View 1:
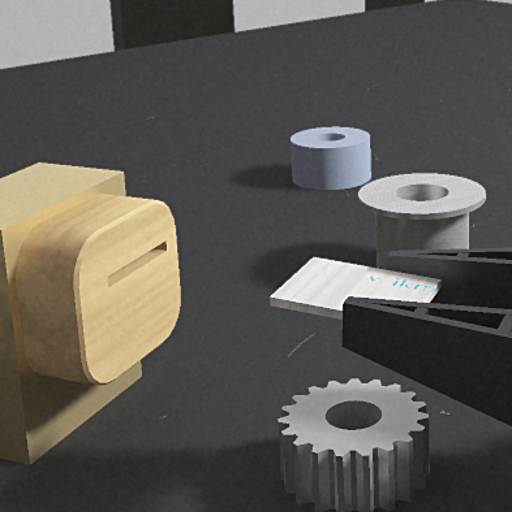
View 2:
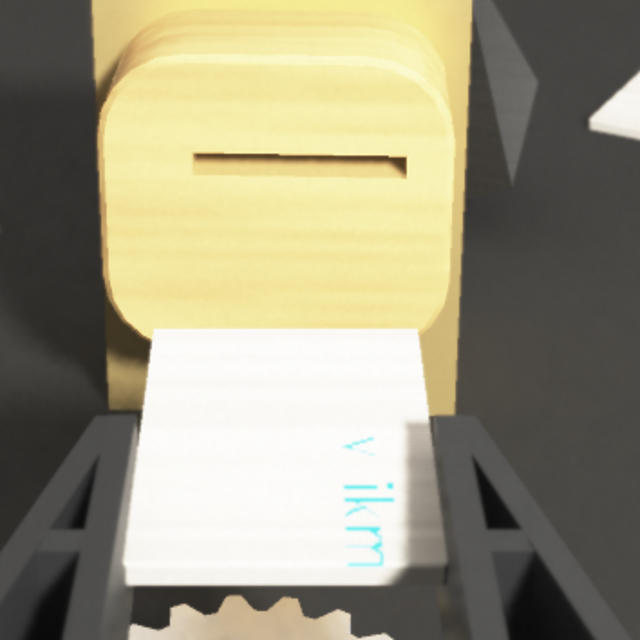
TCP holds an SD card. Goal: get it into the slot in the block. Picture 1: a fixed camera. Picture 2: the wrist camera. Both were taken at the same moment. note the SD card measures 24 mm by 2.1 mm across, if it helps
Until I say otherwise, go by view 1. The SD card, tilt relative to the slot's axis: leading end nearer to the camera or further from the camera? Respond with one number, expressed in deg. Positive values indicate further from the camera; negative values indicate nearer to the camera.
-4

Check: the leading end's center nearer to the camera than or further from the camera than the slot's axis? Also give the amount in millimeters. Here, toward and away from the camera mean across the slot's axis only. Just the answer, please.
nearer, 0.5 mm

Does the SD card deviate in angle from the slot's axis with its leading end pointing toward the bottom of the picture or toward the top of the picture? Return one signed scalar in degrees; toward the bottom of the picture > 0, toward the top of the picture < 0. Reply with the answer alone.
-2

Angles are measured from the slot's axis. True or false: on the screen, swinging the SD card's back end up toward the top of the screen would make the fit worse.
False
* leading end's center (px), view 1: [292, 280]
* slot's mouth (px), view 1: [138, 263]
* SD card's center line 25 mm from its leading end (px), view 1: [395, 299]
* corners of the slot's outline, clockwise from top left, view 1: [107, 276], [166, 240], [166, 250], [108, 287]
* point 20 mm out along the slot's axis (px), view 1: [209, 273]
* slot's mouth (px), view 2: [299, 165]
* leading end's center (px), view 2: [285, 337]
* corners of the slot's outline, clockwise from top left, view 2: [192, 152], [407, 156], [406, 178], [192, 175]
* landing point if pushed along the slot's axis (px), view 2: [299, 155]
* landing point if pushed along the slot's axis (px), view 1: [138, 258]
